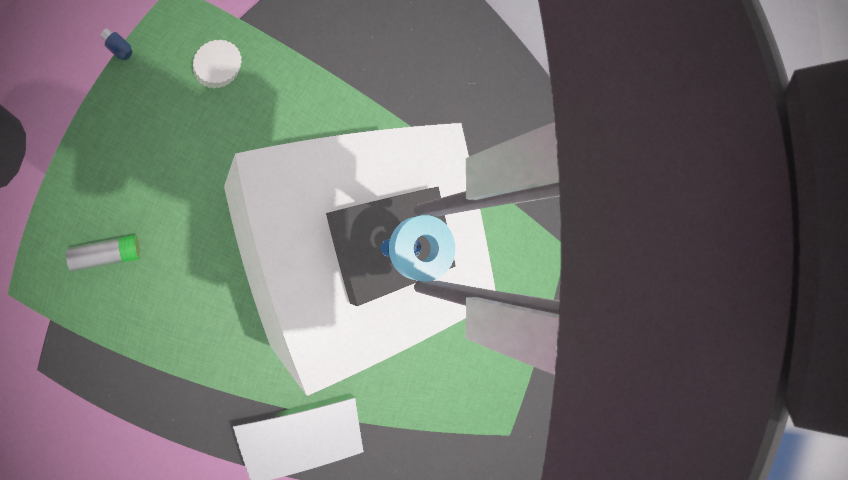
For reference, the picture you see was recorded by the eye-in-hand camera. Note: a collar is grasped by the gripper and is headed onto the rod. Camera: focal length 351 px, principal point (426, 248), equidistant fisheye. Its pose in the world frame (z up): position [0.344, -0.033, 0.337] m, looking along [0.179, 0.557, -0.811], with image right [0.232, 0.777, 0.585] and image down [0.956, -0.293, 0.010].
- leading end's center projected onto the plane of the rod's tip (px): (413, 248)
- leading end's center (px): (418, 248)
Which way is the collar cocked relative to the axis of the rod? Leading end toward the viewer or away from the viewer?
away
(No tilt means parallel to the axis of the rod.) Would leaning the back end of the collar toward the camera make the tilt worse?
Yes
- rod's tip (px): (413, 248)
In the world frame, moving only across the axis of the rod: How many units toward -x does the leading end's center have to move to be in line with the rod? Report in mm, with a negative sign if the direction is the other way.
0.0
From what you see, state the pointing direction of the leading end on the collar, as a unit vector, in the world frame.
[0.07, 0.18, -0.98]
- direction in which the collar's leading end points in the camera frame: [-0.42, 0.00, 0.91]
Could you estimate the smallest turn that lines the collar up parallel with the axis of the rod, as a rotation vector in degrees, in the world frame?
[-10, 4, 0]
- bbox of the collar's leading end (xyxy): [388, 217, 446, 279]
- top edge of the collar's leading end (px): (419, 216)
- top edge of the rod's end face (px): (413, 238)
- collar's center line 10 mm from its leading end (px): (426, 248)
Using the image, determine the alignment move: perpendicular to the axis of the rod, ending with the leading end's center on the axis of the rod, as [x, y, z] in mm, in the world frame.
[0.0, 0.0, 0.0]
